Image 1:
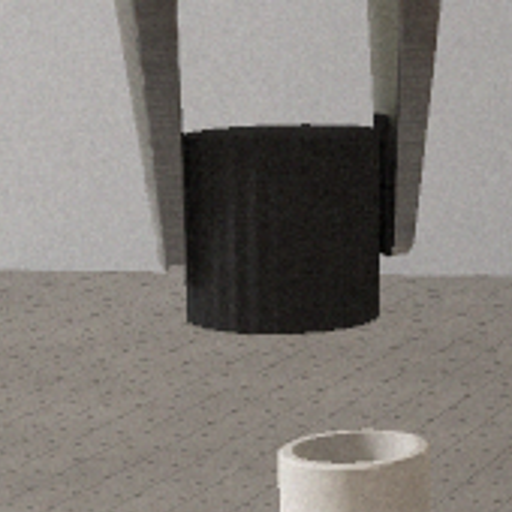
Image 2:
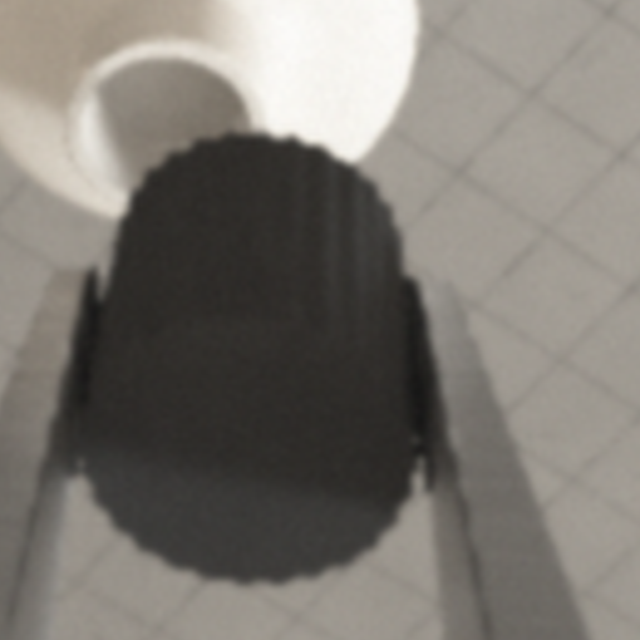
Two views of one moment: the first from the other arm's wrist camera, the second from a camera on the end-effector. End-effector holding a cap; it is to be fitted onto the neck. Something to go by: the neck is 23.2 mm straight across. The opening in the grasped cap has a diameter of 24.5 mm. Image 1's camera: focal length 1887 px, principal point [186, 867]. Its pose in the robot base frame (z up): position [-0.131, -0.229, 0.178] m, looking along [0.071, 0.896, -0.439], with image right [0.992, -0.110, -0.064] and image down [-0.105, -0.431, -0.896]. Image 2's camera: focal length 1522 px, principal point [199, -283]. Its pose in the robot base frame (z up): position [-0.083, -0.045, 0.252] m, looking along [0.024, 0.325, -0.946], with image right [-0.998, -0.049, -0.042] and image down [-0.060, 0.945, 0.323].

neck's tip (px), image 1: [353, 447]
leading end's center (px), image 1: [282, 317]
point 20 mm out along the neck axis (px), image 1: [350, 312]
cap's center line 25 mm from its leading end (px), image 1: [281, 135]
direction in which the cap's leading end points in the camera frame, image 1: [0.03, 0.90, 0.43]
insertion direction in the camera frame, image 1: [0.06, 0.90, 0.44]
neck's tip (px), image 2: [166, 131]
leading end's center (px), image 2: [258, 252]
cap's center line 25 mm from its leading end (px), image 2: [245, 452]
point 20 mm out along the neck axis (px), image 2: [154, 249]
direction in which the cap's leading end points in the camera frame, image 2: [0.08, -0.32, 0.94]
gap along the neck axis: 20.3 mm
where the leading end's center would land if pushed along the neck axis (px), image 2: [259, 132]
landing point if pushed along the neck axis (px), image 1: [288, 454]

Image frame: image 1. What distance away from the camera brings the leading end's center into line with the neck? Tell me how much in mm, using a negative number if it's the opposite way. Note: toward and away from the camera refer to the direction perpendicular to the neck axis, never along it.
2.3
